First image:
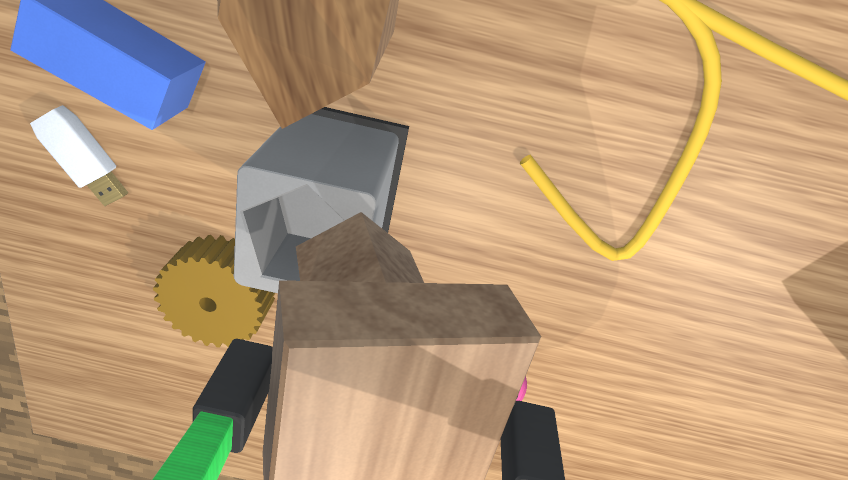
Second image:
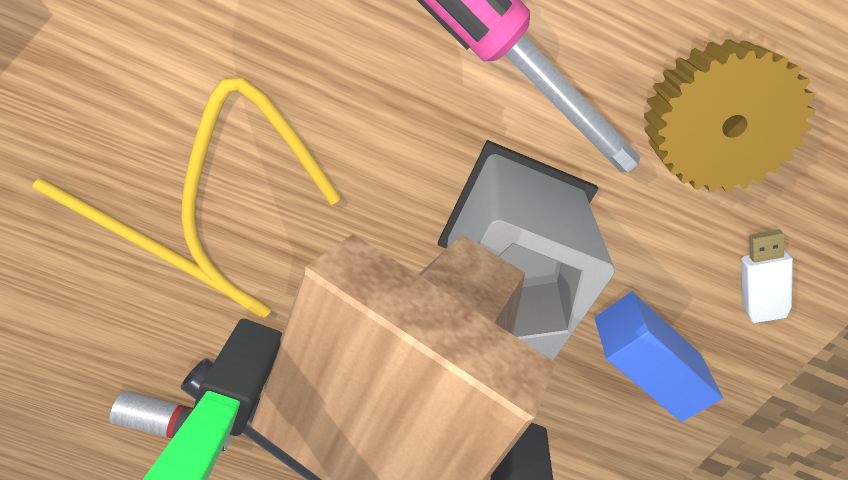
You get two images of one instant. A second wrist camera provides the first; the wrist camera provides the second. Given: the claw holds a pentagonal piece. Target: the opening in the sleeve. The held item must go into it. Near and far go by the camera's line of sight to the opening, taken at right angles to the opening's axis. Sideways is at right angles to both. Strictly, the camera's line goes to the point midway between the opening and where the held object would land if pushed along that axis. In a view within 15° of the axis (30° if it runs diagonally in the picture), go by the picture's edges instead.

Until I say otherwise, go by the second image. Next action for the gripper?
Swing the pentagonal piece's rear end 18° to the right and 8° away from the viewer, pivoting on its leading end. Move the pentagonal piece 17 mm to the right and 9 mm away from the viewer. Then guide it straight in.

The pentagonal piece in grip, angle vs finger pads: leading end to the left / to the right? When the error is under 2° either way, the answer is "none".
Right

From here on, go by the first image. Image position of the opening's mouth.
(300, 242)

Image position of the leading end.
(352, 264)

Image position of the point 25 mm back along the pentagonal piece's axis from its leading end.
(365, 312)

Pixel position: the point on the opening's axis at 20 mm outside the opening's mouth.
(282, 275)

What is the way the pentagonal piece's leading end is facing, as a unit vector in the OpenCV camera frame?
[-0.26, -0.52, 0.81]

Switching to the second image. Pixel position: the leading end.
(472, 290)

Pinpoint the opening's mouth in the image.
(523, 297)

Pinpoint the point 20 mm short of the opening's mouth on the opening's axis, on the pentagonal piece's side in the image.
(528, 335)

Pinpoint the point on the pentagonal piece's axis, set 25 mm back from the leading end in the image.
(443, 327)

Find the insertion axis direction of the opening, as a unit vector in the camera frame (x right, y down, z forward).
[0.09, -0.50, 0.86]

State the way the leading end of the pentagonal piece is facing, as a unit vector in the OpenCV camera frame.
[0.41, -0.36, 0.84]

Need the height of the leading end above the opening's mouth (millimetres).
7

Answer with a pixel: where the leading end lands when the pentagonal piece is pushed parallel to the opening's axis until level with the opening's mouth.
(472, 278)

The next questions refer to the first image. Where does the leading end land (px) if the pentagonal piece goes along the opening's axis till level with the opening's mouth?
(356, 253)
